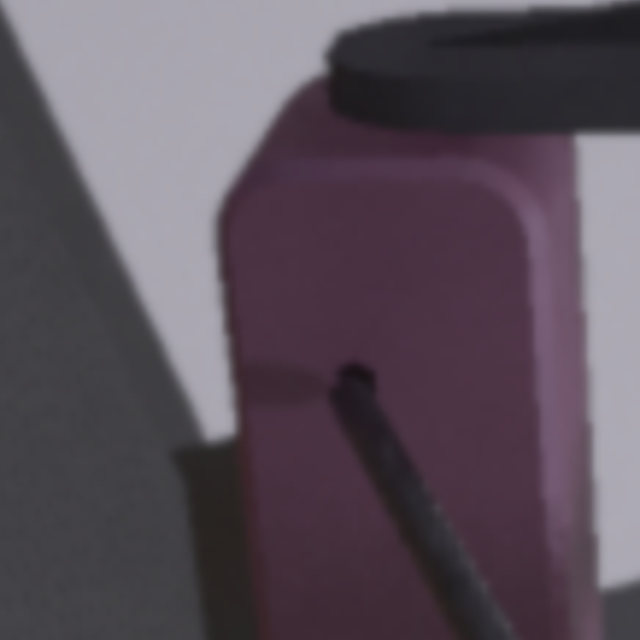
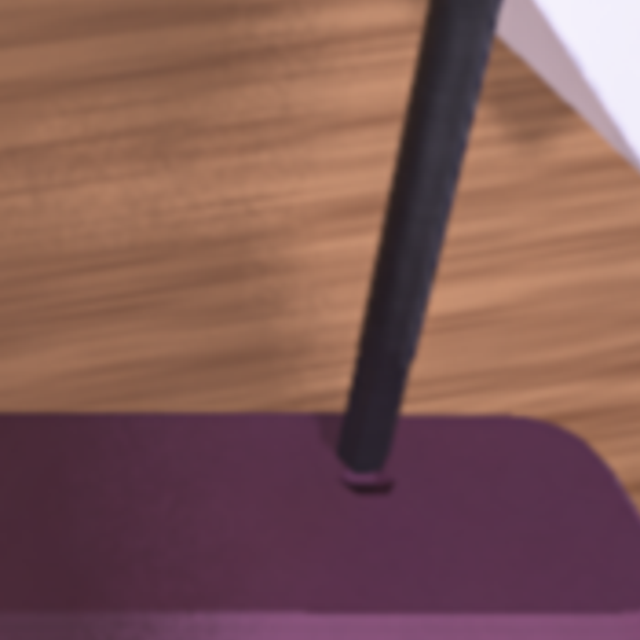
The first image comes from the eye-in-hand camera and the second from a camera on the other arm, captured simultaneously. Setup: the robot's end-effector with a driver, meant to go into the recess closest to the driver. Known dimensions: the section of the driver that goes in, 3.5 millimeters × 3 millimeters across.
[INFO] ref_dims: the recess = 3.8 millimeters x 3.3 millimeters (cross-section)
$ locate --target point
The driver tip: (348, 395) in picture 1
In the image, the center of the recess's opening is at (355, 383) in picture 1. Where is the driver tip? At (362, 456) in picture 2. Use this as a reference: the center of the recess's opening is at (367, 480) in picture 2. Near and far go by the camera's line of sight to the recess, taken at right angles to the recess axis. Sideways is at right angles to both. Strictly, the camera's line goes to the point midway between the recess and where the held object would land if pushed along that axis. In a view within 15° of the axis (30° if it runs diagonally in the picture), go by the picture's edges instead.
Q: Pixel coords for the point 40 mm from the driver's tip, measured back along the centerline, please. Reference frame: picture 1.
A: (474, 619)
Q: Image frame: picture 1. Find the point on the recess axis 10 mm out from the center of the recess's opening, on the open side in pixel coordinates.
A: (335, 429)
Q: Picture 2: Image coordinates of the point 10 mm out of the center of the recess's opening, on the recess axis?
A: (387, 339)
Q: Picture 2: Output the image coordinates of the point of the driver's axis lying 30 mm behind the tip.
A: (446, 83)
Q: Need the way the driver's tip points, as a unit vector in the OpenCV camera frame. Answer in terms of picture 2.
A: [0.04, 0.66, 0.75]
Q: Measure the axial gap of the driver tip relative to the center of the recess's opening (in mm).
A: 2 mm
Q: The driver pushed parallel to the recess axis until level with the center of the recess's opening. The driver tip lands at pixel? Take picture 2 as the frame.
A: (359, 478)
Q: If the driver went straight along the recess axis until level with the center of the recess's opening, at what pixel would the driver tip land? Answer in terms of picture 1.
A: (351, 388)
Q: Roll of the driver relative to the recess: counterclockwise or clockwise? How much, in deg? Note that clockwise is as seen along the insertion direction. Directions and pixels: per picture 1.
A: Can't tell exactly from this view: probably between 25 deg clockwise and 4 deg counterclockwise. I'd look again from closer, or from another side.
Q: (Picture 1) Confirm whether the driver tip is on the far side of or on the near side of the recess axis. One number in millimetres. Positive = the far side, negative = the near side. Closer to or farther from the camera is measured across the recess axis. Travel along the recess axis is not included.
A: 1
